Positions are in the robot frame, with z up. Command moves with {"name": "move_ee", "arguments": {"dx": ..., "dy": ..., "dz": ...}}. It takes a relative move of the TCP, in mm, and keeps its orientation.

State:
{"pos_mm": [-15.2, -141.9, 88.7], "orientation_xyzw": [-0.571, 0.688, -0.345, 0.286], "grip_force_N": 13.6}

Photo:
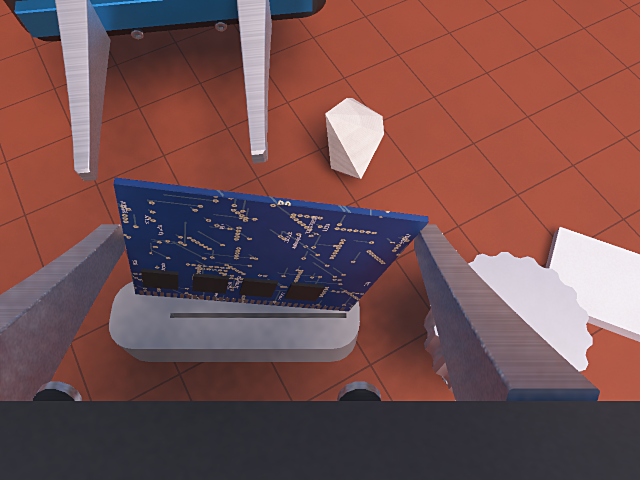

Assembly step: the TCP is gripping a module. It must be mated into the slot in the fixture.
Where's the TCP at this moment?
[-15.2, -141.9, 88.7]
